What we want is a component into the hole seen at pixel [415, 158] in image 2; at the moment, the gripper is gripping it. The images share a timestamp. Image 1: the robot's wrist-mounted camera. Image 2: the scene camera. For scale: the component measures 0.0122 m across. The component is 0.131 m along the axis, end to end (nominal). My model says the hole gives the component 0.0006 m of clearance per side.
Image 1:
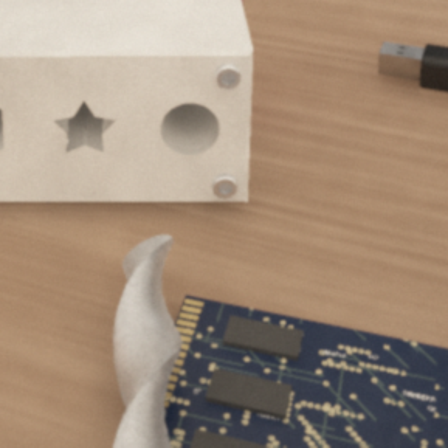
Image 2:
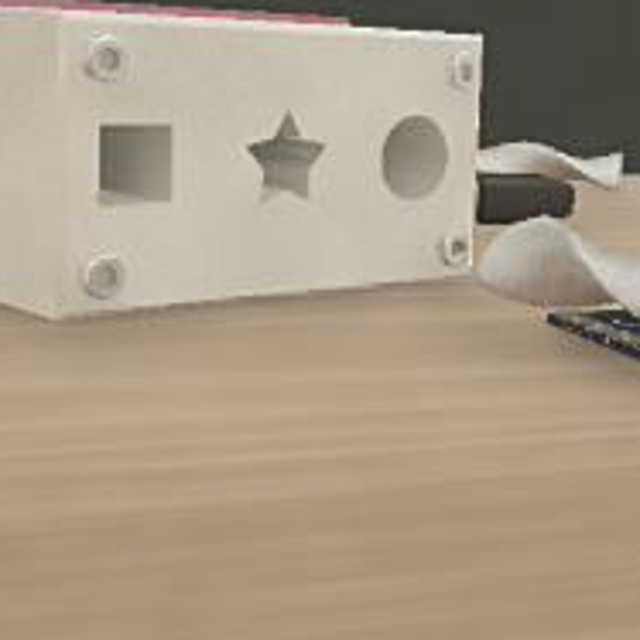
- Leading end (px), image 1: (147,253)
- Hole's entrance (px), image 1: (189,129)
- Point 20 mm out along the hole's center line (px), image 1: (194,180)
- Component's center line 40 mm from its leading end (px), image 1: (147,414)
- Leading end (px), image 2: (503,253)
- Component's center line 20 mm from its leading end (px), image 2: (611,275)
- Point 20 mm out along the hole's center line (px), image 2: (506,172)
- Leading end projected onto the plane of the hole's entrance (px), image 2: (362,225)
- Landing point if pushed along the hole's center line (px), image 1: (146,167)

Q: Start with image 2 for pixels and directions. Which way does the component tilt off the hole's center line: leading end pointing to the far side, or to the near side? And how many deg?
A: 0°

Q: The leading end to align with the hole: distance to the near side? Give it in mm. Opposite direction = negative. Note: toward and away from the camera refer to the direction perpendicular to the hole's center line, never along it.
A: -7.9

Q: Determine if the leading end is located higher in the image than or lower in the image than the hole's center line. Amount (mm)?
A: Lower, 11.3 mm

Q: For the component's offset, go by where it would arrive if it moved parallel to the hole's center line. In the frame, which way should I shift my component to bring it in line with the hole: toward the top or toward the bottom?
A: top

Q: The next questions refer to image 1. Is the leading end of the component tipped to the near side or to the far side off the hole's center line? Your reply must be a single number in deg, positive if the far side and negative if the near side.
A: 0
